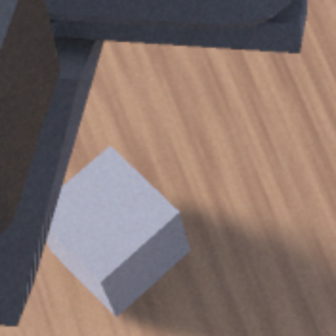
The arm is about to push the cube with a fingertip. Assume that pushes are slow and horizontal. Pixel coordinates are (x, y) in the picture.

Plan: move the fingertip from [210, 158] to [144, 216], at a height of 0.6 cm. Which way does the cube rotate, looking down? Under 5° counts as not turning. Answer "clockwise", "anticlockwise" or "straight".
straight
